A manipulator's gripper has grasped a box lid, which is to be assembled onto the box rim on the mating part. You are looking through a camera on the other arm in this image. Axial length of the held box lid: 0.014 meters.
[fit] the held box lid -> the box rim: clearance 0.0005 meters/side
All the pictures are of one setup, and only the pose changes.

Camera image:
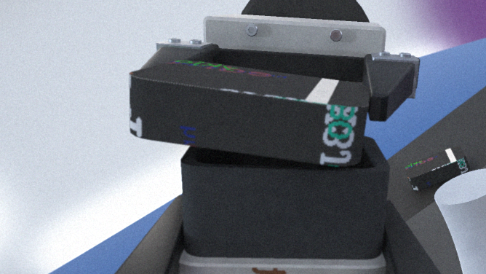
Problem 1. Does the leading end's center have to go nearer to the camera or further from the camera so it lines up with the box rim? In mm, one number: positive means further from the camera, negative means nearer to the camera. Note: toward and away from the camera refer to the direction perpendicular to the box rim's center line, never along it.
2.1
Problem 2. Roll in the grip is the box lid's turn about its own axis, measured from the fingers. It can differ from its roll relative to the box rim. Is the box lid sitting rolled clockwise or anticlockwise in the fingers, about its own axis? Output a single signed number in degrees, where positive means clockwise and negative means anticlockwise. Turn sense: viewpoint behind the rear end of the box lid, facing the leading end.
3
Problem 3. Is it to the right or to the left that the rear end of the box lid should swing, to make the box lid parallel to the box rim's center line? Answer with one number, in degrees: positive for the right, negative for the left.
-4

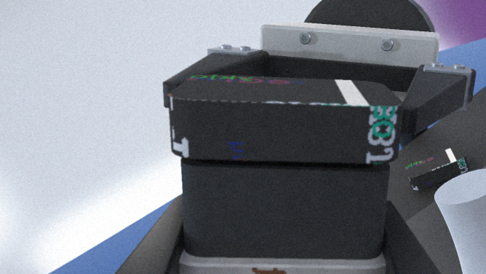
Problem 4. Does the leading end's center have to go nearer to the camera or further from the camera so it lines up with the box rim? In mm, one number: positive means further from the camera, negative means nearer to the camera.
0.2
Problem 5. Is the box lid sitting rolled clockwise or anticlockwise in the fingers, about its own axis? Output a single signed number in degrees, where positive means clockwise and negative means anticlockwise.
-16
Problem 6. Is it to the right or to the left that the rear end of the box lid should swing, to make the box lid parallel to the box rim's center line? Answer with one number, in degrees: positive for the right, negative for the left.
0

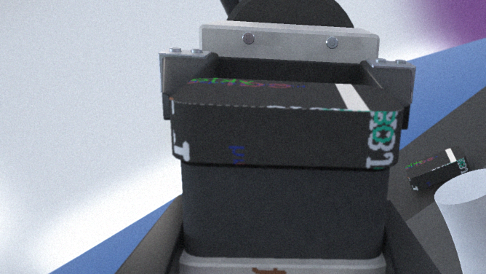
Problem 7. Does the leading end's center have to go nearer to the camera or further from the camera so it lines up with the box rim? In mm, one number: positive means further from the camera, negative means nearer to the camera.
0.0
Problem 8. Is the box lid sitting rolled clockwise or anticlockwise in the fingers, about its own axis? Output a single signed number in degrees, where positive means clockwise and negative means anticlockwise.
0
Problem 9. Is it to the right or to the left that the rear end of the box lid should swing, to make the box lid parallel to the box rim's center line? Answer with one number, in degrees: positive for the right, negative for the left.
0

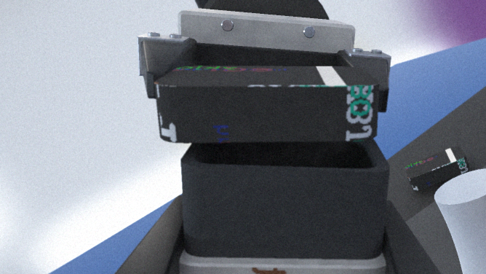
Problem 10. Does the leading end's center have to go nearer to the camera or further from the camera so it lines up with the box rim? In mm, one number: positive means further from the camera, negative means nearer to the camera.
-7.8
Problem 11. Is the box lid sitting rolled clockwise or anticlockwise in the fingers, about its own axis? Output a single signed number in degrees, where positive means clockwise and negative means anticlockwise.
2
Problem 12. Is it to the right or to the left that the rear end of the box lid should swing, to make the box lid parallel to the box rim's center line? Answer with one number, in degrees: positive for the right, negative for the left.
3

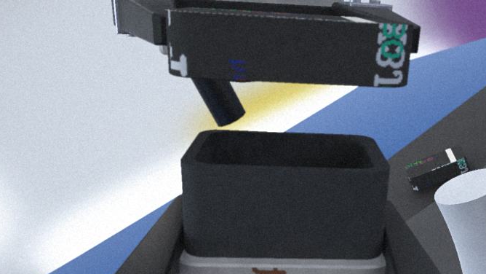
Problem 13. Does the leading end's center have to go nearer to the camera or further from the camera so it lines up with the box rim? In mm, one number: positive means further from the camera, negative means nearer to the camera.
0.1
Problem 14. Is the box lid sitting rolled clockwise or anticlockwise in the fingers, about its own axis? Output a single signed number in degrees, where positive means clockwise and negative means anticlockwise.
11
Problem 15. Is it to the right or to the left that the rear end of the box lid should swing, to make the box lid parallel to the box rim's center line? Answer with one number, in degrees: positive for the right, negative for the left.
0

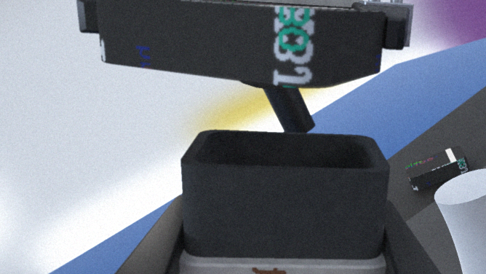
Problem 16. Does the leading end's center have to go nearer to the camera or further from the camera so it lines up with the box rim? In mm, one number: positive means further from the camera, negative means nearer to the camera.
13.1
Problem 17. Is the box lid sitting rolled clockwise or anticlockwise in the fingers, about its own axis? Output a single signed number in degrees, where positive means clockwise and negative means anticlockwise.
28
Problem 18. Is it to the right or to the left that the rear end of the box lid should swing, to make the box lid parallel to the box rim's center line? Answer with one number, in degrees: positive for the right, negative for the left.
0

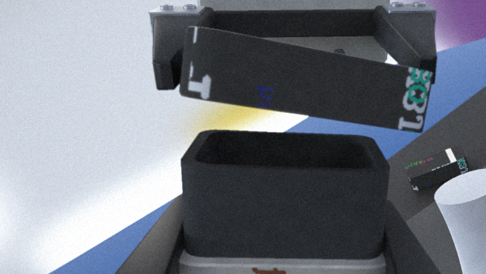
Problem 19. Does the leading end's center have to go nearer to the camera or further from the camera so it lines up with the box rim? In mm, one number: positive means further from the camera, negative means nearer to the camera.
9.8
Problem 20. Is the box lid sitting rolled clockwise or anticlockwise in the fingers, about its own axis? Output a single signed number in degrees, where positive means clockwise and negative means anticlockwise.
-13
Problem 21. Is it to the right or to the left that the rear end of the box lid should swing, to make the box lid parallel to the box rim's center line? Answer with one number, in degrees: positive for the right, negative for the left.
-6

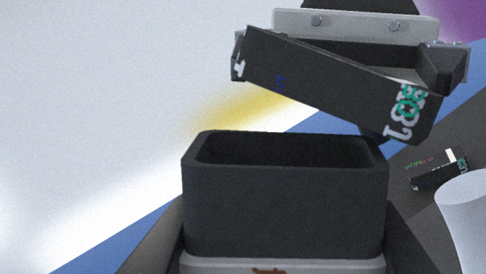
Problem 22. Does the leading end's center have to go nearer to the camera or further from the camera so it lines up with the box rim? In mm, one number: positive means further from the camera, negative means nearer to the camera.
-16.1
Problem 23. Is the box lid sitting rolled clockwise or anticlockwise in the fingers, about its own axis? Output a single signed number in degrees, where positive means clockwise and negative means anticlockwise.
12
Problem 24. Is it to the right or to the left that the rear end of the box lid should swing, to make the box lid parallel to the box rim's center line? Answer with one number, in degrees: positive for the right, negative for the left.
-16
